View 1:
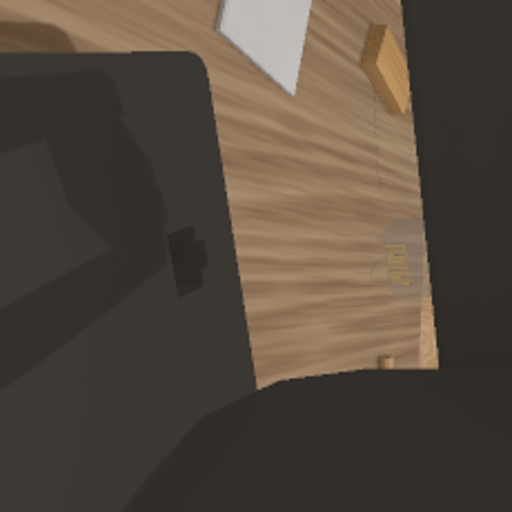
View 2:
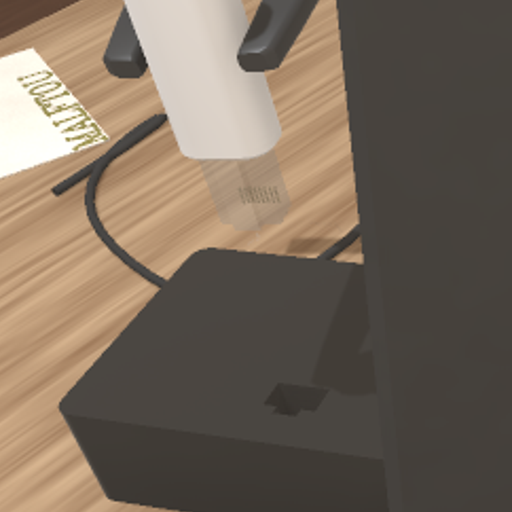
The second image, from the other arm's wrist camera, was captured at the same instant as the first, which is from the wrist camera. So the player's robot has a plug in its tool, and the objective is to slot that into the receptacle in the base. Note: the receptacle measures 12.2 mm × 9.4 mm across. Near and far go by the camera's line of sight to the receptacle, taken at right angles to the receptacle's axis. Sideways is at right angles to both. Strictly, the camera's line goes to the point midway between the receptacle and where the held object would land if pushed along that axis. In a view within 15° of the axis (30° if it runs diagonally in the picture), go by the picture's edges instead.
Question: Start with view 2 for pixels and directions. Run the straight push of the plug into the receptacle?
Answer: Not yet. Turn the plug 9 degrees clockwise, as seen from its back end. Shift the plug 4.5 mm left and 0.7 mm to the near side. Then guide it straight in.
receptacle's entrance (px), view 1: [186, 261]
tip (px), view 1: [393, 255]
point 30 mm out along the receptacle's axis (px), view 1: [336, 265]
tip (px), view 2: [257, 215]
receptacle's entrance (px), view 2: [296, 396]
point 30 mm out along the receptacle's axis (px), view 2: [254, 279]
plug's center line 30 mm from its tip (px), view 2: [205, 63]
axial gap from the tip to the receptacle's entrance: 42.6 mm
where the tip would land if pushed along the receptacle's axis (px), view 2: [316, 388]
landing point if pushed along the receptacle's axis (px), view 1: [170, 250]
